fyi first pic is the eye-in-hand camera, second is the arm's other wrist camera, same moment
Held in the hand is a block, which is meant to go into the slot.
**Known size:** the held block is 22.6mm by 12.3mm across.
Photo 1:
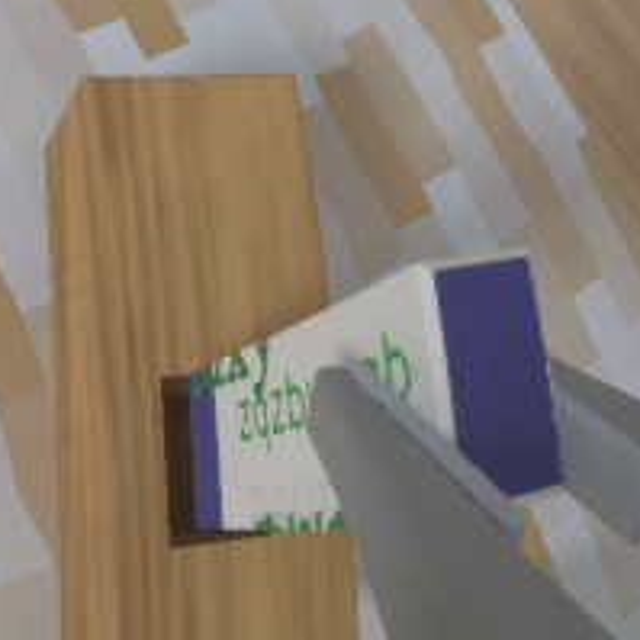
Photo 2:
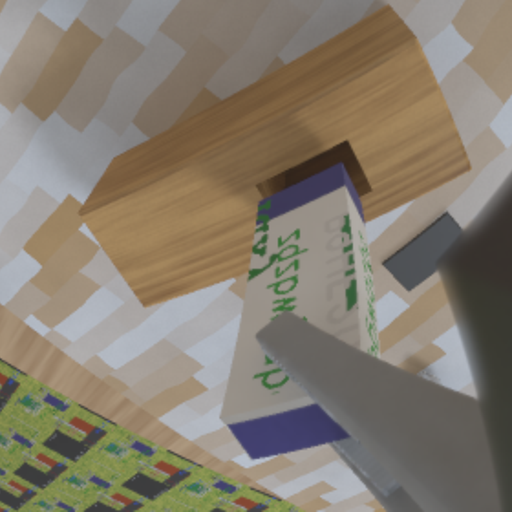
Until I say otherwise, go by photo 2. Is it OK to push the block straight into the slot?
Yes. It's lined up and straight, so guide it straight in.
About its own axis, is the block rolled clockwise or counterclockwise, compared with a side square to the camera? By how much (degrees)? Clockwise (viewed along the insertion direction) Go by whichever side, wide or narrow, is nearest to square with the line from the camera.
23 deg counterclockwise
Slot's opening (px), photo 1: (217, 457)
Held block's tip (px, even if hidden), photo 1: (231, 447)
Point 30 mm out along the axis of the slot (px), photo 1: (300, 442)
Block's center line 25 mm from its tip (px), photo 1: (301, 432)
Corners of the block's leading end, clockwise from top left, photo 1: (192, 381), (259, 374), (270, 511), (200, 520)
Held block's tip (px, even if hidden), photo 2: (310, 200)
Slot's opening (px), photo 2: (314, 188)
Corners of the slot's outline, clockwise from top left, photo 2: (255, 184), (347, 139), (372, 190), (282, 232)
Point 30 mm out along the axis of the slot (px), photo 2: (316, 260)
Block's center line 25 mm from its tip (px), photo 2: (311, 262)
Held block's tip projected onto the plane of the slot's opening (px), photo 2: (309, 189)
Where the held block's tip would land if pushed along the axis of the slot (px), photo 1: (218, 449)
